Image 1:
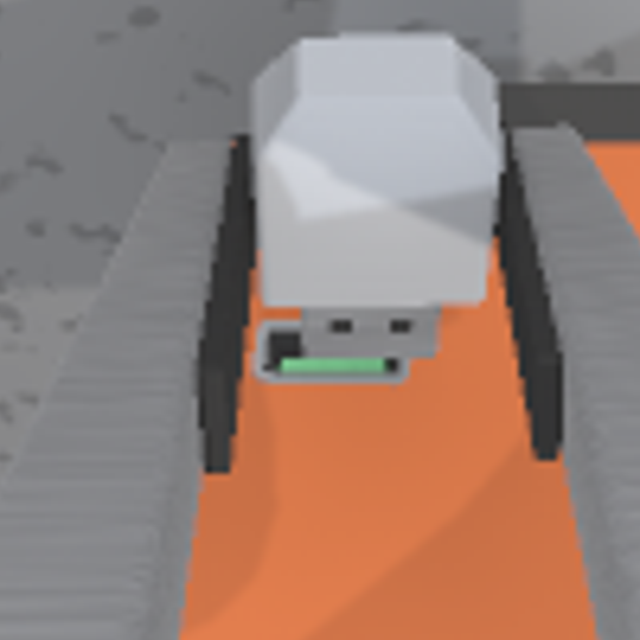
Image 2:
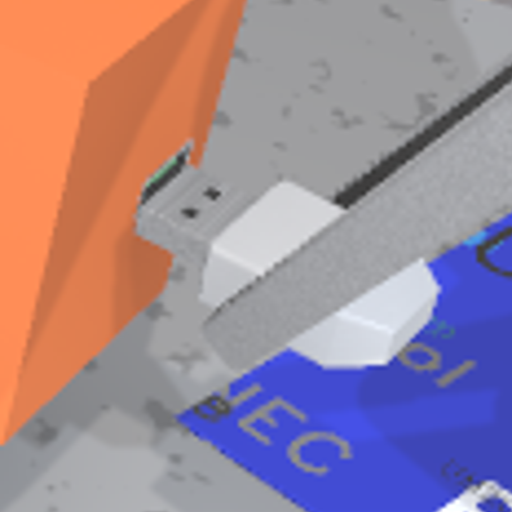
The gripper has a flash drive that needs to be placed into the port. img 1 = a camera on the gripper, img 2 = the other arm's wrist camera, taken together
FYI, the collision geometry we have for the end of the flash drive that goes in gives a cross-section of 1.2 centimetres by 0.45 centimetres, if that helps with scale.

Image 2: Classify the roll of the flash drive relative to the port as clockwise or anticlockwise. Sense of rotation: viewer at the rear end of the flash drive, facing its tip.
anticlockwise

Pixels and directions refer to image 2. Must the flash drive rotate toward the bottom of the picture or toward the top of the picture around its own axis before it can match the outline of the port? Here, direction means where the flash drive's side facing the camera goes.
up

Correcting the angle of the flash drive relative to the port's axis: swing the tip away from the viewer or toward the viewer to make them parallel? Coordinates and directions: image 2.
toward

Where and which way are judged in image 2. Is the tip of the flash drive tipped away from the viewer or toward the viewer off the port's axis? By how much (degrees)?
away, 4 deg

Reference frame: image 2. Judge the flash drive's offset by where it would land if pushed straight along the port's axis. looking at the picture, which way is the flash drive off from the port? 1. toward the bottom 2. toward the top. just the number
1

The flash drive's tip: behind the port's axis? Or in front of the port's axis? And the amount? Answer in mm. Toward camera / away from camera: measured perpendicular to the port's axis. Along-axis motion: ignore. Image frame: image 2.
in front, 2.5 mm

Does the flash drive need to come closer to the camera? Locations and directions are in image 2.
No.

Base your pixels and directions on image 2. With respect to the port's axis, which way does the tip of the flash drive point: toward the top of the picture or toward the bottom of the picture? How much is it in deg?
up, 2 deg

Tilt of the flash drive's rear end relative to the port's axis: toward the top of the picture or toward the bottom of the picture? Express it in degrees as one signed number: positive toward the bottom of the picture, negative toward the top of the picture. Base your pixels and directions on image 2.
2
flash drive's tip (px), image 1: [368, 339]
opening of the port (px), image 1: [332, 351]
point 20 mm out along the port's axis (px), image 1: [315, 220]
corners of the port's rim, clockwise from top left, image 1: [268, 328], [401, 331], [398, 375], [263, 372]
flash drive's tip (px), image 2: [161, 198]
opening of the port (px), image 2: [163, 179]
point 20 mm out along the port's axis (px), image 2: [299, 241]
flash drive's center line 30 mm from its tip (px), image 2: [360, 300]
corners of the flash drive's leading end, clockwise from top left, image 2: [138, 206], [189, 163], [182, 190], [133, 233]
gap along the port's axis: 1.5 mm
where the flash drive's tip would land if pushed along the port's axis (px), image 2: [151, 193]
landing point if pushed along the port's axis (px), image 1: [369, 348]
